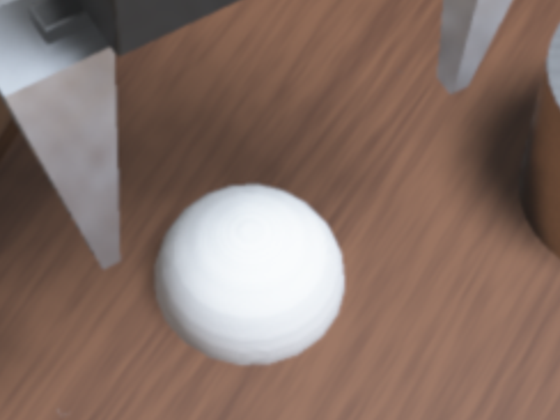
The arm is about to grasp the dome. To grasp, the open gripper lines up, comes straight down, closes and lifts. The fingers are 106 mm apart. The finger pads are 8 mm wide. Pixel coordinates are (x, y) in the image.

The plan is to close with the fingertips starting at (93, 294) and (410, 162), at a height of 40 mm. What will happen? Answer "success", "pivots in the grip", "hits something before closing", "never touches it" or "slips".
never touches it
